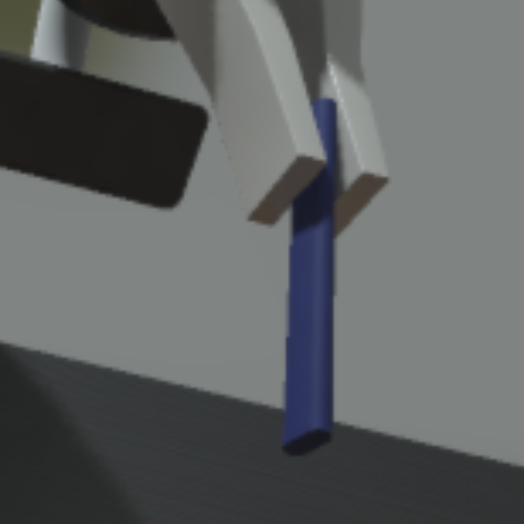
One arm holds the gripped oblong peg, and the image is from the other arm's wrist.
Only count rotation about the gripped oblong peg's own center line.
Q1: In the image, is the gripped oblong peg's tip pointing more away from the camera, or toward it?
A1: toward

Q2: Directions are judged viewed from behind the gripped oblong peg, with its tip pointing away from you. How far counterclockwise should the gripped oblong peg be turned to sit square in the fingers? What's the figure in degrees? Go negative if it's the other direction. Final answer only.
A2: -9
